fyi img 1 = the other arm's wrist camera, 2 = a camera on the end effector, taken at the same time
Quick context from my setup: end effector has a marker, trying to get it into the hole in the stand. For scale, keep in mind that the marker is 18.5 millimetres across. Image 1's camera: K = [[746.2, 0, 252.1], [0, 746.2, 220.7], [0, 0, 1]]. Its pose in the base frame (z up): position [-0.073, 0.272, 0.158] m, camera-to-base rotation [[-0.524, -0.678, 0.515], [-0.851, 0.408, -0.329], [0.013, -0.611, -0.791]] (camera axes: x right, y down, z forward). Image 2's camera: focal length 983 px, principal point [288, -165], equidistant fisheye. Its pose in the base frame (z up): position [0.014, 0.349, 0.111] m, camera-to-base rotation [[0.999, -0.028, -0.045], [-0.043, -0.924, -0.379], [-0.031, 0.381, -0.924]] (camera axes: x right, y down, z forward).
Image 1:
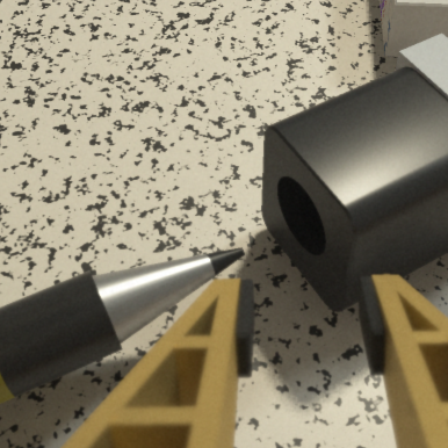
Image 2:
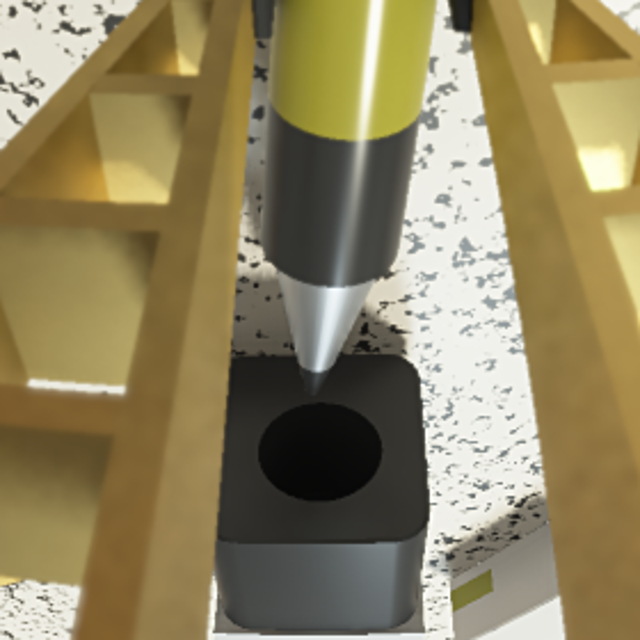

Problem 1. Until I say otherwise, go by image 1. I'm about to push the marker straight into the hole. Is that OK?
No. Swing the marker's tail end 3.0° down in the image and 5.9° towards the camera, pivoting on its leading end. Shift the marker 1.4 mm up in the image. Then guide it straight in.

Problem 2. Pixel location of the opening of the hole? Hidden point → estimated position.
[300, 216]

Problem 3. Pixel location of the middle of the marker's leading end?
[243, 251]

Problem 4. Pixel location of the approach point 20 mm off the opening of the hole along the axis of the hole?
[226, 252]

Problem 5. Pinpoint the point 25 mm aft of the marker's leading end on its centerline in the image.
[139, 295]

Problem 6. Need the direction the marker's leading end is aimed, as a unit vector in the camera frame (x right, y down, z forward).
[0.90, -0.38, 0.23]

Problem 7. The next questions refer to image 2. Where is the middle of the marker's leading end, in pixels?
[311, 391]

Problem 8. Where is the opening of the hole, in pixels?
[320, 450]

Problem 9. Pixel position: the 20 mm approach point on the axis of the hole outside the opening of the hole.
[317, 382]

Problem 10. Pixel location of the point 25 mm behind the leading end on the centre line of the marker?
[325, 279]

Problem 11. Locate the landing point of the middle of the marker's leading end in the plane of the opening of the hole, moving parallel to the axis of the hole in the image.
[314, 445]

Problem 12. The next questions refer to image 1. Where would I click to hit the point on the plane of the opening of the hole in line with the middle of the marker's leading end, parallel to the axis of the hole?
[302, 221]
